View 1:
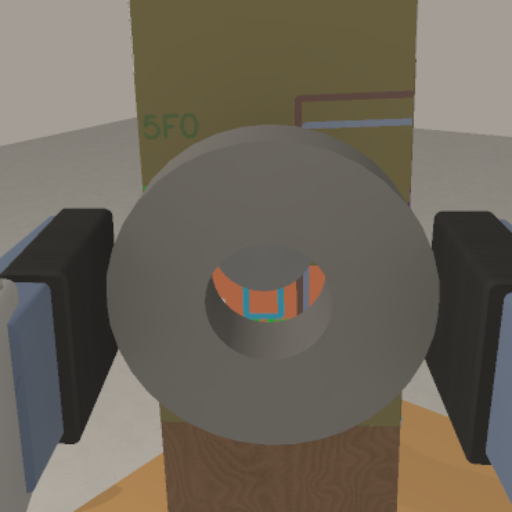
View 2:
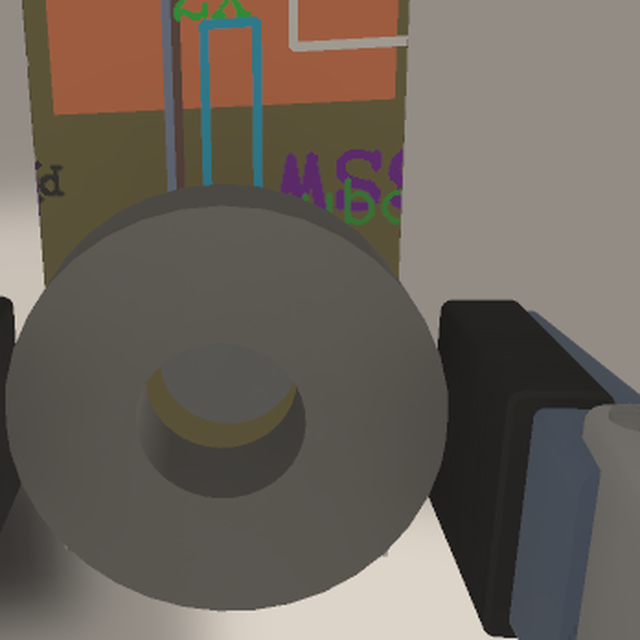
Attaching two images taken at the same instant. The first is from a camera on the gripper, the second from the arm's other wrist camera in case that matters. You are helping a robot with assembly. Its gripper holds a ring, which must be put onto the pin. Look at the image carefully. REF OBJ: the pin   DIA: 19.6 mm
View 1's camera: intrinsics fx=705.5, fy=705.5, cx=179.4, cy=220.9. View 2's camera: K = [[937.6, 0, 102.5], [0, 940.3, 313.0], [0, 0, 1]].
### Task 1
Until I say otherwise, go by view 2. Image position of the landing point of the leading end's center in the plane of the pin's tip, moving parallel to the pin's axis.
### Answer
[220, 351]

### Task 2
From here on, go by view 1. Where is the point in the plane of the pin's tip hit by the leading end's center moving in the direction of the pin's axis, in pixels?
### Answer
[268, 250]

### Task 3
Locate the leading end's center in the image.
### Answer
[268, 270]

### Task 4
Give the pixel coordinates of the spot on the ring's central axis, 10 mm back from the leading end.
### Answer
[268, 293]

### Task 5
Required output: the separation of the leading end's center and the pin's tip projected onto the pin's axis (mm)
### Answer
10.4

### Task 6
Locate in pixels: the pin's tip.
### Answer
[262, 243]

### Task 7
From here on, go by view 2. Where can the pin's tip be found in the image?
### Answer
[228, 360]

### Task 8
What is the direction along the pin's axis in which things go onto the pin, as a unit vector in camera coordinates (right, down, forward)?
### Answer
[0.12, -0.31, 0.94]

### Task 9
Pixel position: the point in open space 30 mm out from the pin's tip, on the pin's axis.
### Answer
[229, 454]

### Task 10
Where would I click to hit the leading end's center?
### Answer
[220, 379]

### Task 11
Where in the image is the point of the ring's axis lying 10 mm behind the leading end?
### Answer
[220, 409]

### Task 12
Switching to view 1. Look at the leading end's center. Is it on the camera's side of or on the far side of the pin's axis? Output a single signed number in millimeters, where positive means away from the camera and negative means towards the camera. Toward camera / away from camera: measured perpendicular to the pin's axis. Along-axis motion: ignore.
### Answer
1.3

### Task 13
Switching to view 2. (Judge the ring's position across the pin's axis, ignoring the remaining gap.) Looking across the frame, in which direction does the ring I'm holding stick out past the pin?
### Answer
To the left.
